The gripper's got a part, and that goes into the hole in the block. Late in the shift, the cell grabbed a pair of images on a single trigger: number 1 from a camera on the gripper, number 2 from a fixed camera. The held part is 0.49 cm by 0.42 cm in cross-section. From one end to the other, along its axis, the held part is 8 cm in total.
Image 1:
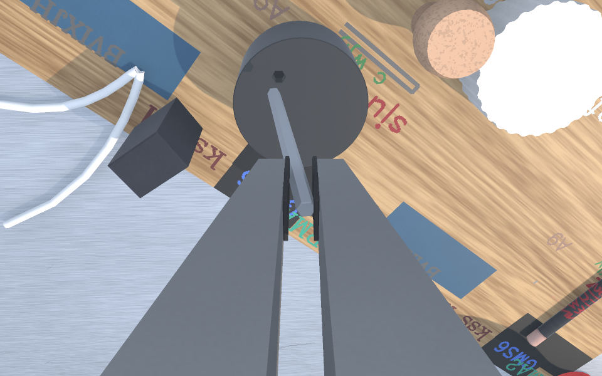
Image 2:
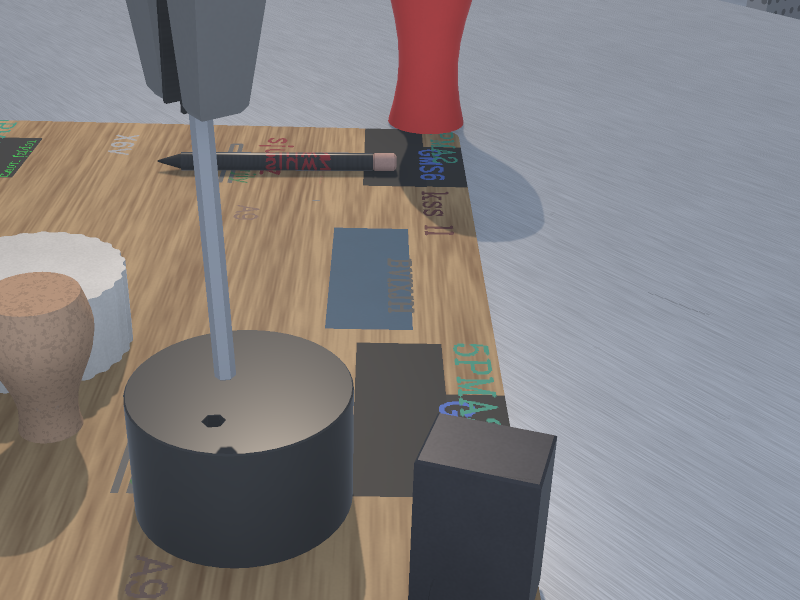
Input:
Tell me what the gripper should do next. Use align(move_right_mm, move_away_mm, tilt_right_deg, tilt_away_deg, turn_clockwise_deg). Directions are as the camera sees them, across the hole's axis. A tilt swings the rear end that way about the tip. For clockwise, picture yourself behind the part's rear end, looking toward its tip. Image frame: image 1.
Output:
align(1.7, -2.8, -7, -1, 0)
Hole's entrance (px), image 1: [278, 76]
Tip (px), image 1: [273, 93]
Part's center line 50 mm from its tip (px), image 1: [290, 153]
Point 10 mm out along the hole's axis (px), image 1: [278, 84]
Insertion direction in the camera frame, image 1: [-0.03, -0.50, 0.87]
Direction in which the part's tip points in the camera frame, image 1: [-0.15, -0.52, 0.84]
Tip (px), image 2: [225, 376]
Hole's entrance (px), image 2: [213, 420]
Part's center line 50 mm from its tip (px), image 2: [205, 163]
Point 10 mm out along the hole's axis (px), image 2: [211, 384]
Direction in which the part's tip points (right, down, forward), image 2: [0.02, 0.92, 0.38]
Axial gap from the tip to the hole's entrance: 12.1 mm
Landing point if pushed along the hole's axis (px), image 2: [227, 420]
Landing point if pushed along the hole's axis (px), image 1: [274, 83]
